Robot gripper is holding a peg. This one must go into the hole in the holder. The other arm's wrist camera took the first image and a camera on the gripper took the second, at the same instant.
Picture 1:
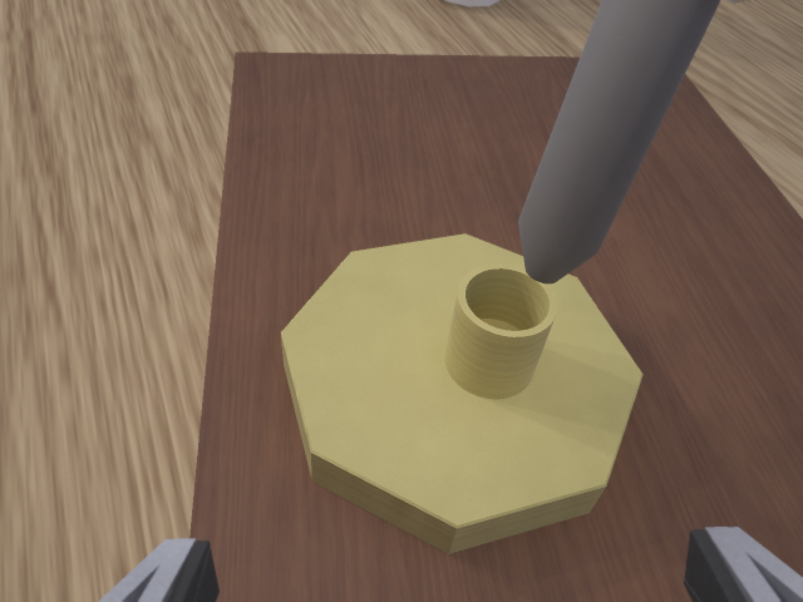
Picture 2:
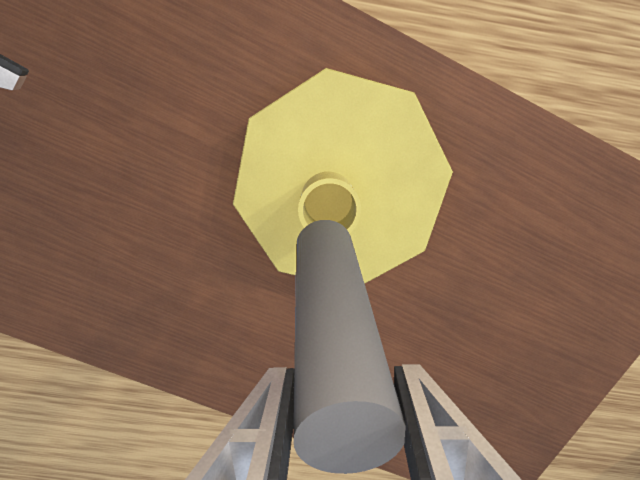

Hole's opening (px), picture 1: [507, 298]
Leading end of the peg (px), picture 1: [541, 273]
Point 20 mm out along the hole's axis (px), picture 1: [519, 257]
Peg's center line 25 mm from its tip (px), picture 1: [568, 211]
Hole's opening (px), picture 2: [329, 210]
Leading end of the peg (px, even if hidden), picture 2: [322, 230]
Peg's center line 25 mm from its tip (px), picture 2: [325, 254]
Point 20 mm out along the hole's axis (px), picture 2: [331, 218]
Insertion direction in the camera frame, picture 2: [-0.01, -0.29, 0.96]
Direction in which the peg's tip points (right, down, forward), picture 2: [-0.05, -0.46, 0.89]
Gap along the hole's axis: 12.5 mm
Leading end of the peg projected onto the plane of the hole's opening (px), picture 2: [321, 225]
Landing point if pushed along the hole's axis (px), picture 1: [533, 298]
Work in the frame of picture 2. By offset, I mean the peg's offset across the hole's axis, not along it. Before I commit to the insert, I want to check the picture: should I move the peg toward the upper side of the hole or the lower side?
Move it toward the upper side in the picture.
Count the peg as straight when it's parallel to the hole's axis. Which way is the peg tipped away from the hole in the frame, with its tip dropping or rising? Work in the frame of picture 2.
rising
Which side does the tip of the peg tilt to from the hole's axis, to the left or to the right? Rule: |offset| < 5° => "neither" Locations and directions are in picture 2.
neither
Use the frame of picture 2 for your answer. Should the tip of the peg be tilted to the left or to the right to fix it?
The tip should be tilted to the right.
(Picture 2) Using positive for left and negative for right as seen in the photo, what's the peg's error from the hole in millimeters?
+4.3 mm
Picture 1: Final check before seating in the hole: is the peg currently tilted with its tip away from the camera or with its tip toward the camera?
It is tilted with its tip 10° toward the camera.
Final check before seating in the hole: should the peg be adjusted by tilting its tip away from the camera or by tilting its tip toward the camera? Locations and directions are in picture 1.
It should be adjusted by tilting its tip 10° away from the camera.
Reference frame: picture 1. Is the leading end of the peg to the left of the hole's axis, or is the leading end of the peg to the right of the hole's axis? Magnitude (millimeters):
8.6 mm right
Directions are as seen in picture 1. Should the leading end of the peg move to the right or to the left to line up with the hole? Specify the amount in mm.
8.6 mm left
